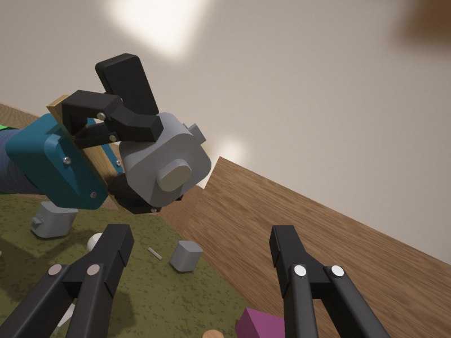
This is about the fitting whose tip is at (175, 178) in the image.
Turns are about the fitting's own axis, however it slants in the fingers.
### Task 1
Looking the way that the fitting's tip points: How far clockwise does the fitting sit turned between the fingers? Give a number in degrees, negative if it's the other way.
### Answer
15
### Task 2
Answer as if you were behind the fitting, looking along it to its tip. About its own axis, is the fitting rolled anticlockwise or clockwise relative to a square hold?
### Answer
Clockwise
